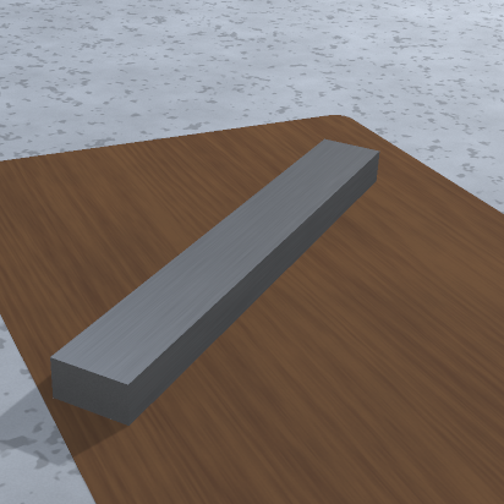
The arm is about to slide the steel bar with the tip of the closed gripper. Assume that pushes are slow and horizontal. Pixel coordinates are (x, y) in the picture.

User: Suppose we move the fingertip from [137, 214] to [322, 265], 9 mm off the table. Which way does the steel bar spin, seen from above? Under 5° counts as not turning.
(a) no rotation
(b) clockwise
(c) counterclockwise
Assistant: b
